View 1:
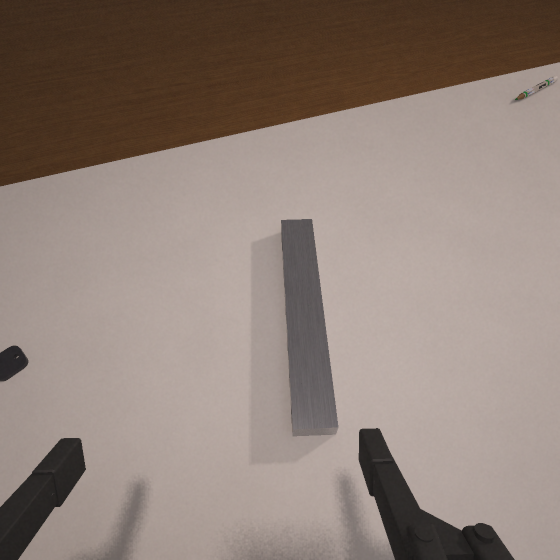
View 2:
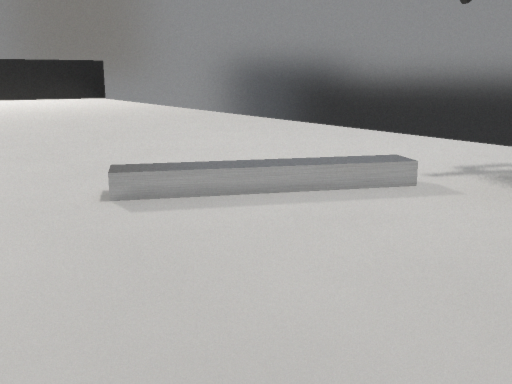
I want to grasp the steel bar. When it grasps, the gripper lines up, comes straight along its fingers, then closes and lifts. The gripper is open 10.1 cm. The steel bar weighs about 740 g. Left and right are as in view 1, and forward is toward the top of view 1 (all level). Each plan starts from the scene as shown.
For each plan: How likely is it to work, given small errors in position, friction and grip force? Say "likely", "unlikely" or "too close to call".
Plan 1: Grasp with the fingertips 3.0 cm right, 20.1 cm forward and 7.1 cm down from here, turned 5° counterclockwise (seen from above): unlikely
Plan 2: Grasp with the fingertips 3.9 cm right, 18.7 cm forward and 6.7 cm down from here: unlikely
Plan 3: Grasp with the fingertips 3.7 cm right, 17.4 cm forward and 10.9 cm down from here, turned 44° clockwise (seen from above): unlikely
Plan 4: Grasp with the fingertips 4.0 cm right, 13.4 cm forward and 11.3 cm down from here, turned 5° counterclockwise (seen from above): likely
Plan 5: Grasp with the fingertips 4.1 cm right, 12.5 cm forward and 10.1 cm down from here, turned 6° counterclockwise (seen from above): too close to call
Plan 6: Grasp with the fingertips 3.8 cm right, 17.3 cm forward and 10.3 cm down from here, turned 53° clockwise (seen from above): unlikely
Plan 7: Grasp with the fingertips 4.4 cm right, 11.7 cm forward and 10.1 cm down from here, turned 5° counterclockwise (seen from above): unlikely
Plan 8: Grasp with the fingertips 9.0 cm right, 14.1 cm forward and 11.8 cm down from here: unlikely
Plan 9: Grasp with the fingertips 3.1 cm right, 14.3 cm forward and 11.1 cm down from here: likely
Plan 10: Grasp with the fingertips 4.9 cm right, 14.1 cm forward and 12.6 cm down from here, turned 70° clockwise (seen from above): unlikely
